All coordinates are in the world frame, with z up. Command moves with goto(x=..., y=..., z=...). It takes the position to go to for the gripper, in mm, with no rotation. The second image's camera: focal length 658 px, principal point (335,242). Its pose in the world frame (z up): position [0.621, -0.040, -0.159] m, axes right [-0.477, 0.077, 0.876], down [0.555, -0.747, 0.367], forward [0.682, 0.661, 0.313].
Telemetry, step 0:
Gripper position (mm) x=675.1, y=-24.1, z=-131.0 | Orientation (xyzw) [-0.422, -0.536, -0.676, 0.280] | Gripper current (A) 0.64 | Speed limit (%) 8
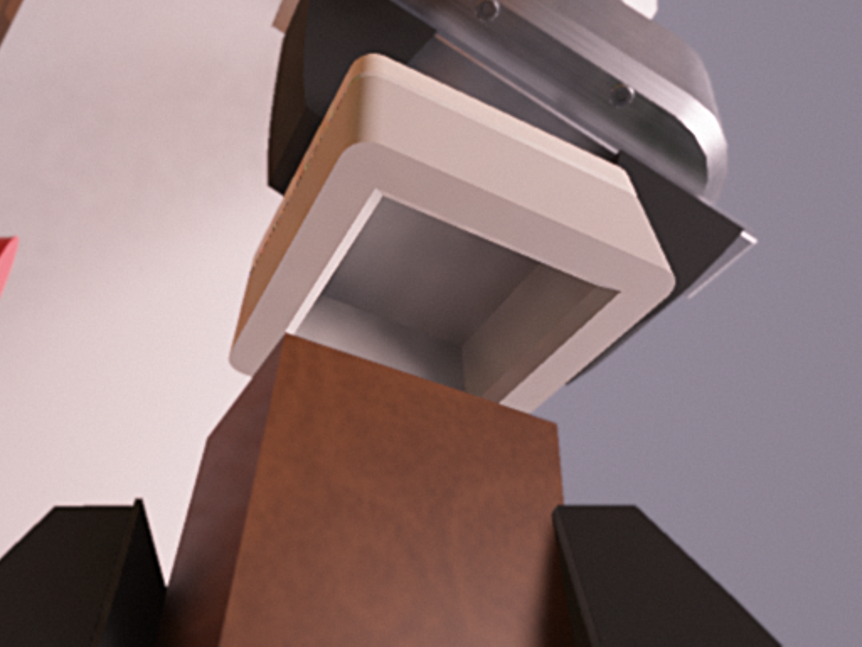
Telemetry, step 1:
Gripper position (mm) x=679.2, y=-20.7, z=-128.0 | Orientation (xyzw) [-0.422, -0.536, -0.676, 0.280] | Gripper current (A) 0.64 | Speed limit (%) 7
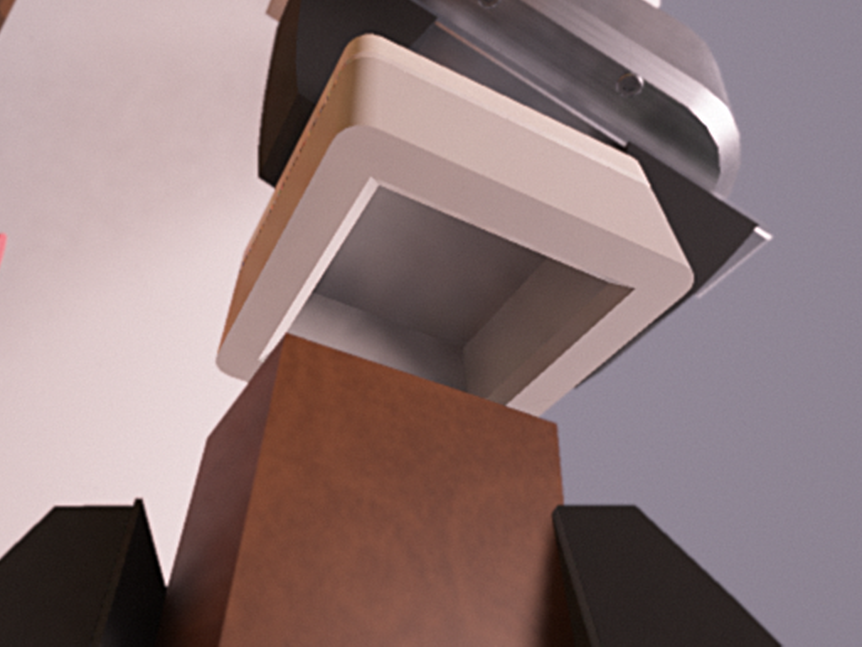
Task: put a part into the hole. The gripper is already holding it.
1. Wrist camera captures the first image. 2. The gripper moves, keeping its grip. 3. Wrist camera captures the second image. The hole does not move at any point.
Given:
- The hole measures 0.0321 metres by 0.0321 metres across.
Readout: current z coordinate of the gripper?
-128.0
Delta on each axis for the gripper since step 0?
x=4.1, y=3.4, z=3.0
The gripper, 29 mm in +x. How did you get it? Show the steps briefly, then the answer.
Now at x=679.2, y=-20.7, z=-128.0
Move by x=29.0, y=0.0, z=0.0
x: 679.2 + 29.0 = 708.2
y: -20.7 + 0.0 = -20.7
z: -128.0 + 0.0 = -128.0
So: goto(x=708.2, y=-20.7, z=-128.0)
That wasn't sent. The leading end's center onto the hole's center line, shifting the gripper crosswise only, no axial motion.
goto(x=679.5, y=-21.3, z=-118.3)
